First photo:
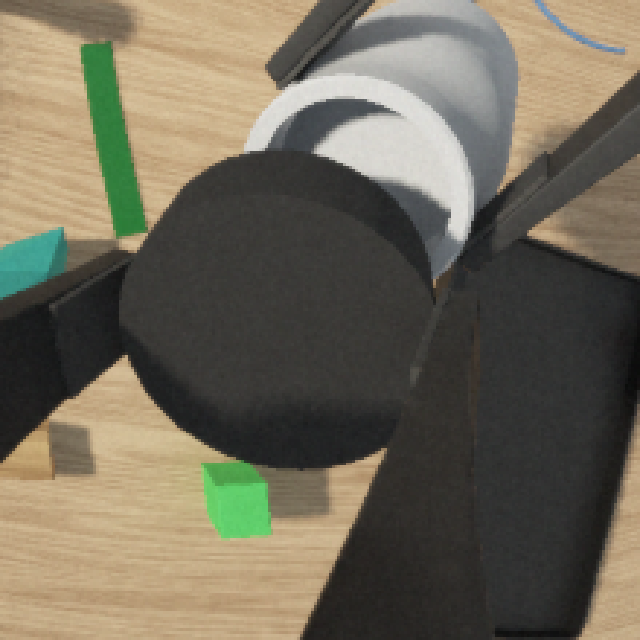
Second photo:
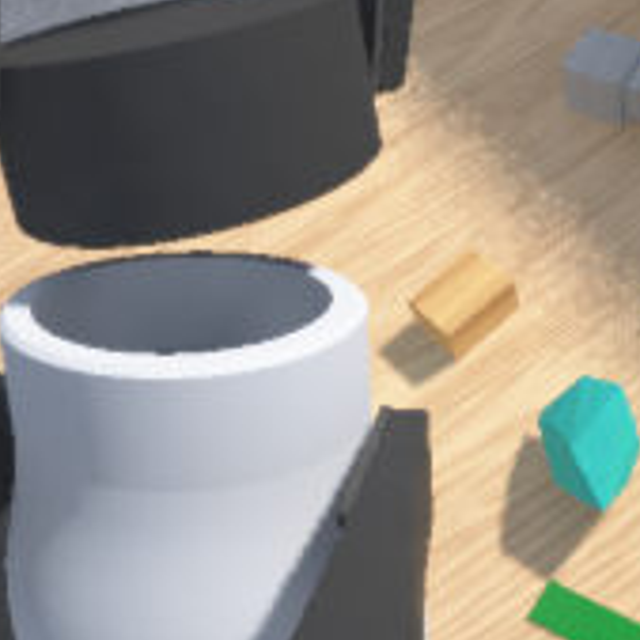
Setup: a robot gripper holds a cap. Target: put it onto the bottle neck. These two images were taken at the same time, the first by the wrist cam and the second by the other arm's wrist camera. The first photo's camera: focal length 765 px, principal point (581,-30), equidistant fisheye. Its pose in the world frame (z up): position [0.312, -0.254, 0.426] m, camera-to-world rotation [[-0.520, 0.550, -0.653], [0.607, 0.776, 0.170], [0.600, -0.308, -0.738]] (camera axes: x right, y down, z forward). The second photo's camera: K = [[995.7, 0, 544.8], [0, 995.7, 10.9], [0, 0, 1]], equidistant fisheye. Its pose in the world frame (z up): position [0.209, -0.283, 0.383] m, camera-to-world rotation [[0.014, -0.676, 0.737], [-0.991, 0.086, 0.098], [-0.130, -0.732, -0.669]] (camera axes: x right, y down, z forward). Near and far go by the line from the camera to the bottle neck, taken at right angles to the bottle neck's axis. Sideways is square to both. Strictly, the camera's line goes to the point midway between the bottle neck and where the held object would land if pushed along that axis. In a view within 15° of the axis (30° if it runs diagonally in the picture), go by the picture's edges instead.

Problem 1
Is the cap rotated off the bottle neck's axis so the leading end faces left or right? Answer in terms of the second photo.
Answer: right
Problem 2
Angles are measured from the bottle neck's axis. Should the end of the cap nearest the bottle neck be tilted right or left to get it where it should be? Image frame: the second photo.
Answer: left
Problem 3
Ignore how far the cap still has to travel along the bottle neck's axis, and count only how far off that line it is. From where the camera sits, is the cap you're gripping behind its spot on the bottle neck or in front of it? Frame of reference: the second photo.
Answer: Behind
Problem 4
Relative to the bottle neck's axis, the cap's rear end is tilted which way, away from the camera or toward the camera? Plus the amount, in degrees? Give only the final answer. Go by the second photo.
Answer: toward, 4°
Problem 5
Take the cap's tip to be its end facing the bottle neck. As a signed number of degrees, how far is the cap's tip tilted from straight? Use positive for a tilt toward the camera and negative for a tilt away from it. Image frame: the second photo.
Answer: -4°
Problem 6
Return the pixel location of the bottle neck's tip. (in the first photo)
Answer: (352,194)
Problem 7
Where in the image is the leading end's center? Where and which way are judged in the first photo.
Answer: (290,284)
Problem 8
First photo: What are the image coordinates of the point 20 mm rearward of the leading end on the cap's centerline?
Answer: (279,338)
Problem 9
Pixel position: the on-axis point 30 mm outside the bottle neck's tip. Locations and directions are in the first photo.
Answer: (310,257)
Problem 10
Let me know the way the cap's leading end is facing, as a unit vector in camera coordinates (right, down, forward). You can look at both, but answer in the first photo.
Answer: [-0.25, -0.07, 0.97]
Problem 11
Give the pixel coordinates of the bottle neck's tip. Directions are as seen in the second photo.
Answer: (181,299)
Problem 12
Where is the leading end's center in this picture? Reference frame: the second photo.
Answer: (197,175)
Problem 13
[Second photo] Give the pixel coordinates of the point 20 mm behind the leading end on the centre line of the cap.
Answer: (167,35)
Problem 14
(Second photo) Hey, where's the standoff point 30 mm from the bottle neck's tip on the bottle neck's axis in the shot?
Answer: (168,58)
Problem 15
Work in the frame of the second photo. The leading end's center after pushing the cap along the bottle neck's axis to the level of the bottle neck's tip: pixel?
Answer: (202,260)
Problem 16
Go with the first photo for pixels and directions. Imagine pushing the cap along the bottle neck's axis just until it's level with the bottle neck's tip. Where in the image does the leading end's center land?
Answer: (308,258)
